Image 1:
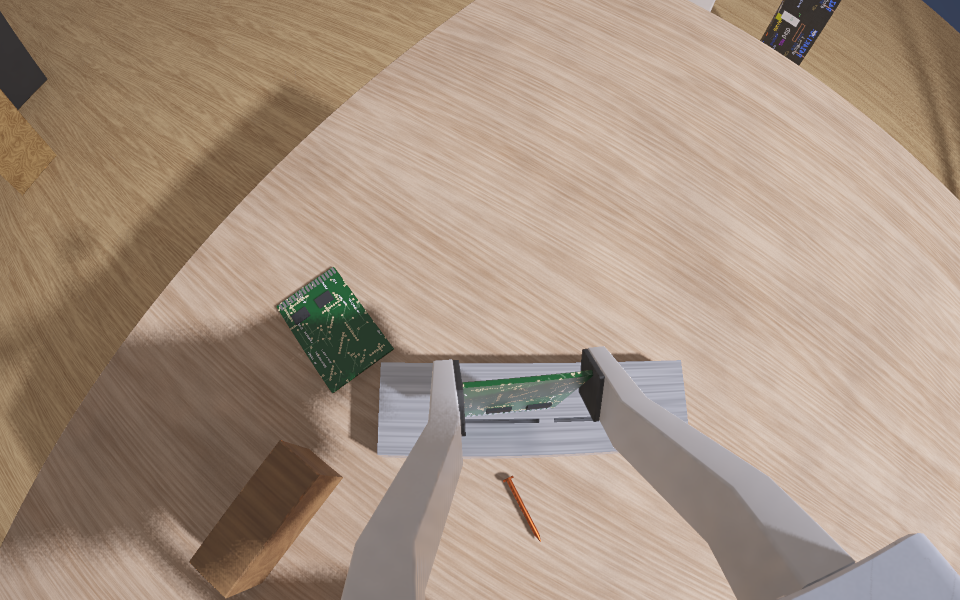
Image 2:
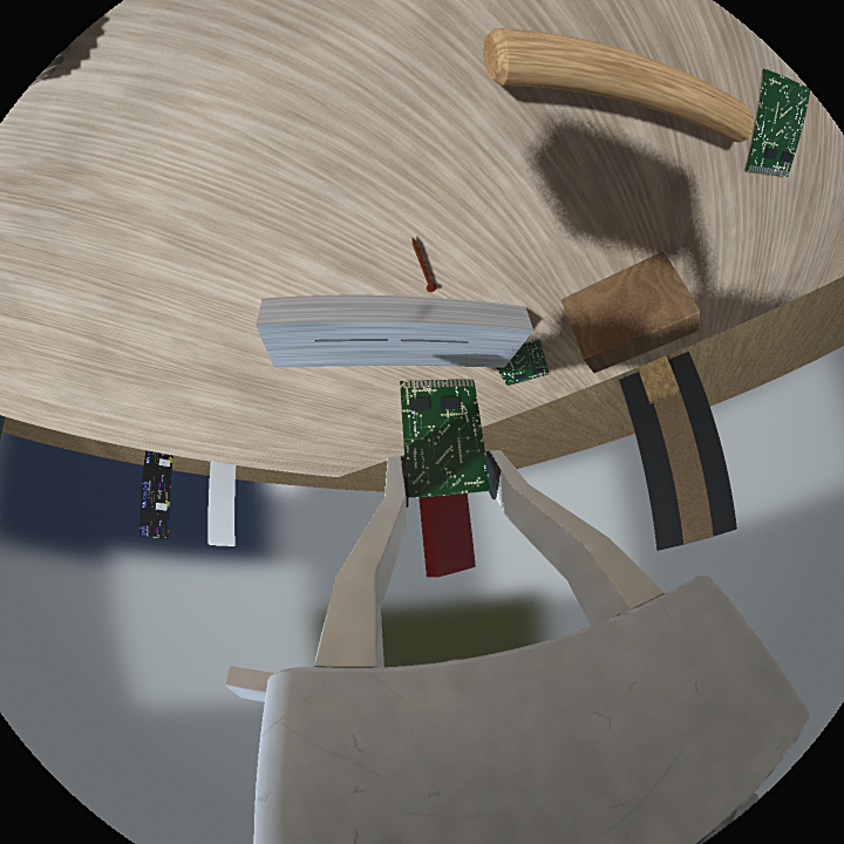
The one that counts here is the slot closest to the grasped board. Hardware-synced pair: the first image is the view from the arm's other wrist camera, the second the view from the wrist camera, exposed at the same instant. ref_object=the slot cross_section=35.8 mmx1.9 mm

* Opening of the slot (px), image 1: (496, 421)
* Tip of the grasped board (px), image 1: (506, 411)
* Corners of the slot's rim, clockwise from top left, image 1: (453, 419), (539, 418), (539, 422), (453, 423)
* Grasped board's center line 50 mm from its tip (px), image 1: (527, 382)
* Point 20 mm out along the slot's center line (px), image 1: (501, 414)
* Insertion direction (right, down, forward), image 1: [-0.05, 0.38, 0.93]
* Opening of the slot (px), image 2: (435, 341)
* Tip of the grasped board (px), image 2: (437, 380)
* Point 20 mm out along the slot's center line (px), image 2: (440, 375)
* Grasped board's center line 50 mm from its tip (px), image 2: (448, 486)
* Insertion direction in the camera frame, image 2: [-0.09, -0.93, 0.35]
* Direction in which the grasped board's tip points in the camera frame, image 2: [-0.08, -0.93, 0.35]
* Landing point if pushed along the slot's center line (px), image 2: (432, 341)
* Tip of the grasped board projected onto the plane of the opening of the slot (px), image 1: (501, 419)
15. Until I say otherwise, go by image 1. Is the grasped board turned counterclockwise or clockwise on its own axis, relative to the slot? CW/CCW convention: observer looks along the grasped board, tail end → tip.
Counterclockwise
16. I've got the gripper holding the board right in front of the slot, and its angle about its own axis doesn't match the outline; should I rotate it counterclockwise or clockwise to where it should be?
Rotate it 5° clockwise.
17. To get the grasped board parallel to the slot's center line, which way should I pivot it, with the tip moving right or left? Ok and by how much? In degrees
Right, 1 degree
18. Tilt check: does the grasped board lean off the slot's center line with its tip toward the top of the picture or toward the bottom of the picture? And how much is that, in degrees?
0 degrees
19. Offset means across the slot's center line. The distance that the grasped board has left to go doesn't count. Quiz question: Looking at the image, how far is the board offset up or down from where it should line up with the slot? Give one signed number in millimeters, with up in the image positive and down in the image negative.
+0.7 mm
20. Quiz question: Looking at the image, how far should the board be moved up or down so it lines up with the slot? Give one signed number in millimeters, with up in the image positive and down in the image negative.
-0.7 mm
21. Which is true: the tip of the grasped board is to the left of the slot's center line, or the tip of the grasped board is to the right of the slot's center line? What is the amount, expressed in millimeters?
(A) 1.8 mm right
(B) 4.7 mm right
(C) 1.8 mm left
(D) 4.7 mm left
A
